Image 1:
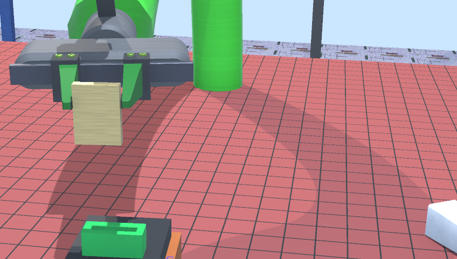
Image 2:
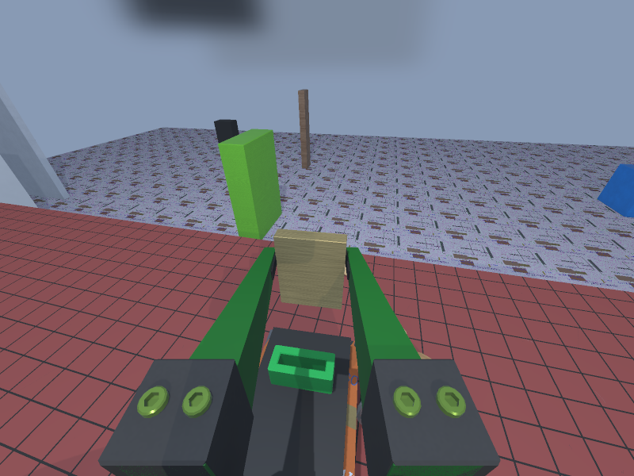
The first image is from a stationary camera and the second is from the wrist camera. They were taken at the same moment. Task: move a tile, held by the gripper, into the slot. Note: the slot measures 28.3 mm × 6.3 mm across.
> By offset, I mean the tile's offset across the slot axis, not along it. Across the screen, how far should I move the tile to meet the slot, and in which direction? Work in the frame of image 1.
7.3 mm to the right
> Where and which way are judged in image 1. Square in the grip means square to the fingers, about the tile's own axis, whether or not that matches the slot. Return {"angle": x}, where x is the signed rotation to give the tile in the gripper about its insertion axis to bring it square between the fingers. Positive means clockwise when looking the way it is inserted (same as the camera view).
{"angle": -8}
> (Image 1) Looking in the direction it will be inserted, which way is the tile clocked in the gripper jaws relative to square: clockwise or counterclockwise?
Clockwise
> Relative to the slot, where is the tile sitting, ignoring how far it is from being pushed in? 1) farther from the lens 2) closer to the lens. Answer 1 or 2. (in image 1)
1
